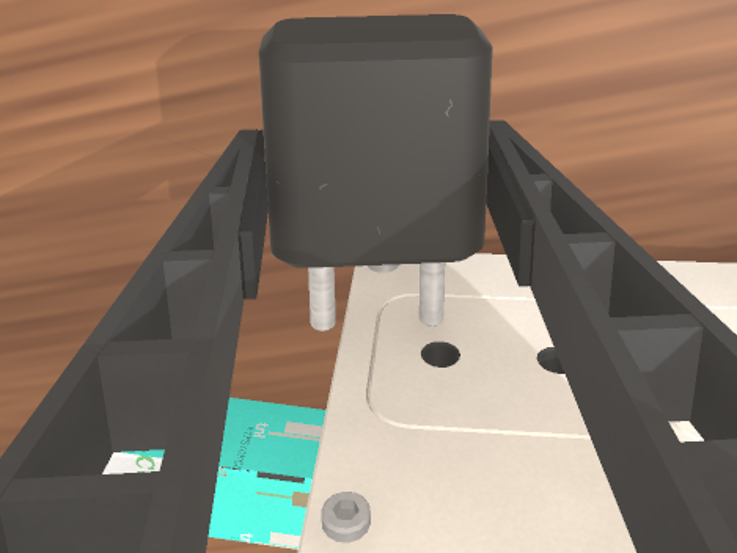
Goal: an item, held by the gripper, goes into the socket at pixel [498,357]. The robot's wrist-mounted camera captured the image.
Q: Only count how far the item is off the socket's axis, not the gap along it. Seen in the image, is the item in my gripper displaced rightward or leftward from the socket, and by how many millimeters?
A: Leftward, 20.5 mm
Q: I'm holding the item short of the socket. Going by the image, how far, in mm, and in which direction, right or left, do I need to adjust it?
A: 20.5 mm, right
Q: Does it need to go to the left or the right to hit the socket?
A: right
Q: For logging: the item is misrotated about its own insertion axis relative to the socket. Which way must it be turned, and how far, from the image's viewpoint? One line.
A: clockwise 8 degrees
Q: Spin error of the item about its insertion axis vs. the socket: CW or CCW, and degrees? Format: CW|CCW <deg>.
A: CCW 8
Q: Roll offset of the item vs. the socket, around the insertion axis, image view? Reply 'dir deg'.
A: ccw 8
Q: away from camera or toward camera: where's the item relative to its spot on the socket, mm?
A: away from camera, 7.5 mm
